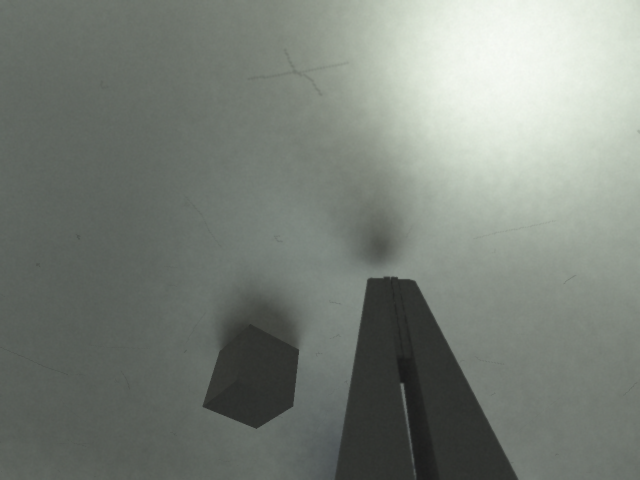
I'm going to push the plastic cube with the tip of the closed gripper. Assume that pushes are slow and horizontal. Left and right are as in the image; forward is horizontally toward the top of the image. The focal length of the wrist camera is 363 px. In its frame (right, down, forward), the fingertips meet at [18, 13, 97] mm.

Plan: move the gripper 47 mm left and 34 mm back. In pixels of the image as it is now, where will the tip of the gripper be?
[234, 357]

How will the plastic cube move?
It slides, and turns counterclockwise by about 40° (seen from above).

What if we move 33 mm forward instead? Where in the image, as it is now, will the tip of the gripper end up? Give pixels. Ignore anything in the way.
[405, 179]
